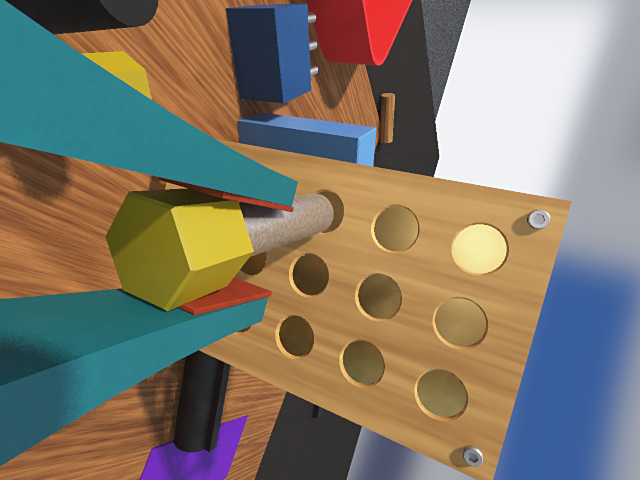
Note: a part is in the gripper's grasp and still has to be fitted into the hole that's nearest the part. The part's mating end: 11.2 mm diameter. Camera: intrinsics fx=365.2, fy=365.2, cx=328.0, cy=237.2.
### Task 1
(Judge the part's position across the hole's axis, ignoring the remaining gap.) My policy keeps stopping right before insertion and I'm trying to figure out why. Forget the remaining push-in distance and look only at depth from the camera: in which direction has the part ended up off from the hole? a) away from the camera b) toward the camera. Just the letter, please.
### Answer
a
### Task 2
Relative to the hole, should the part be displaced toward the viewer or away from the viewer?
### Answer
Toward the viewer
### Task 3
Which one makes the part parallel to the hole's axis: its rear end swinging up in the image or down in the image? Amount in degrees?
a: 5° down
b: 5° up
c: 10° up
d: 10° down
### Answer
c
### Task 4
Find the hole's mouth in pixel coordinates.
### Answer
[323, 211]
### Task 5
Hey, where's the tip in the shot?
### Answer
[315, 213]
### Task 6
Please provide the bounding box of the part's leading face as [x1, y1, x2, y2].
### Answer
[298, 193, 333, 232]
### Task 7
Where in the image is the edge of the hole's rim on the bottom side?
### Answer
[319, 232]
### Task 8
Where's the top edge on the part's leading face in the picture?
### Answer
[317, 193]
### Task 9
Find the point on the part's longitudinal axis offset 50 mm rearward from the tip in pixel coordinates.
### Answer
[178, 244]
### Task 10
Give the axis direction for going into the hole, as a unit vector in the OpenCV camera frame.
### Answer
[0.39, 0.02, 0.92]
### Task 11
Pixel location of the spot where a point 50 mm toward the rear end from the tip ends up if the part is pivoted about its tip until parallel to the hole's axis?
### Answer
[183, 188]
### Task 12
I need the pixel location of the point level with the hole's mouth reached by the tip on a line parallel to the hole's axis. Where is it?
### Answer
[319, 214]
